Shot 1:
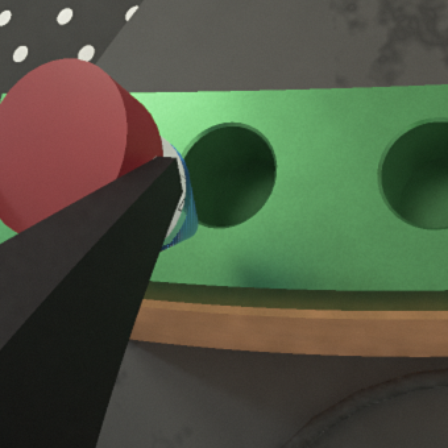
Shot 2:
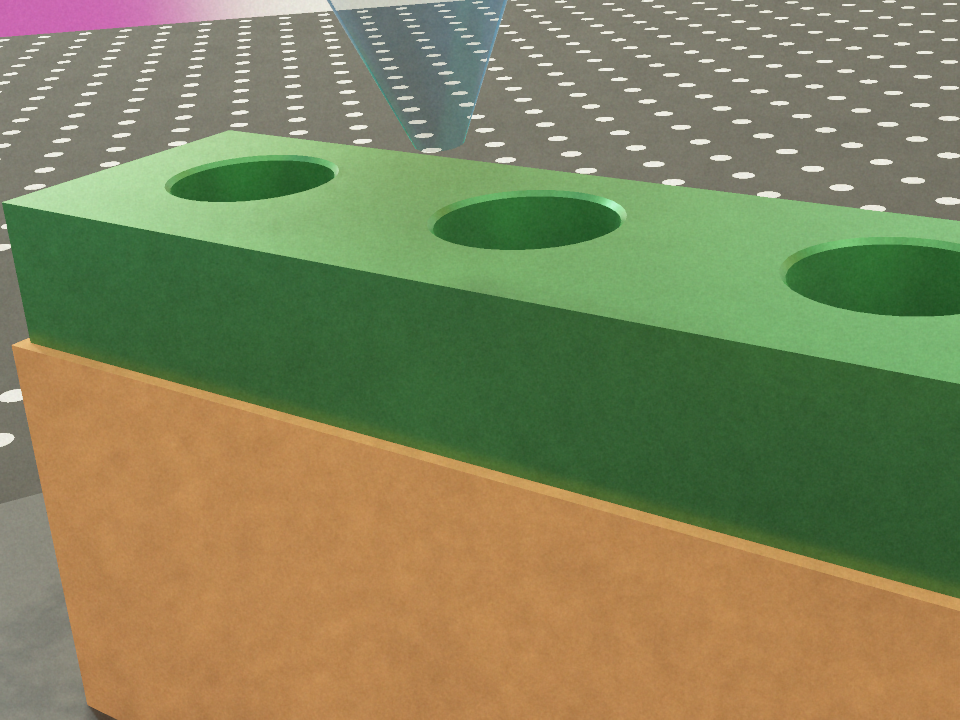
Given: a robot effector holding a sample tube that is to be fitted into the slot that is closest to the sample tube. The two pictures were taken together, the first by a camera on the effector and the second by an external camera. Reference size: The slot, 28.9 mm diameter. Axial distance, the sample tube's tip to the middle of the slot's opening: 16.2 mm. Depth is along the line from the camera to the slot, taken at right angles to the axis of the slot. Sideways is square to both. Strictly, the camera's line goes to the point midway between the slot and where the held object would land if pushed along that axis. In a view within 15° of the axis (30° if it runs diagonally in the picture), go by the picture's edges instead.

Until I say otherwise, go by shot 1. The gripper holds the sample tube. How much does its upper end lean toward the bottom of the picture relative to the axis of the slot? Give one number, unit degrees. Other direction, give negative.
4
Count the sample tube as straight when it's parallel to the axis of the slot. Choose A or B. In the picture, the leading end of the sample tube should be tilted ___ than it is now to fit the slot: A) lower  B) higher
A
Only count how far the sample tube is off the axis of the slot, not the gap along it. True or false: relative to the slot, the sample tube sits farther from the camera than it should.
False
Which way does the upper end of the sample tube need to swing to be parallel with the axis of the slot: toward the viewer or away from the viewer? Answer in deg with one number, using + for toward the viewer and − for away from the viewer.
-2
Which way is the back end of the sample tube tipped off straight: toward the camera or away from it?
The back end is tipped toward the camera.
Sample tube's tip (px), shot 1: [185, 224]
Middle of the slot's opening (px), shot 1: [224, 174]
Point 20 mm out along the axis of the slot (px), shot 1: [193, 143]
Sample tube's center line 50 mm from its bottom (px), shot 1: [68, 156]
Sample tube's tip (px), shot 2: [439, 143]
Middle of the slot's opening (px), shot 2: [526, 217]
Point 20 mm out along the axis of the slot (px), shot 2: [520, 87]
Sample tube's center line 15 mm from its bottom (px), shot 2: [426, 35]
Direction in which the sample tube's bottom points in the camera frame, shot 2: [0.10, 0.89, 0.45]
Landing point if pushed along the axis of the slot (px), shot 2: [447, 254]
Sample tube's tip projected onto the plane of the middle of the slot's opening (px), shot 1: [212, 244]
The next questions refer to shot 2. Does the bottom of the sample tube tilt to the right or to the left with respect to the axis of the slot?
Right
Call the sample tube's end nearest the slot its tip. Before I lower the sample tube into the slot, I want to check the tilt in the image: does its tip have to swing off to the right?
No
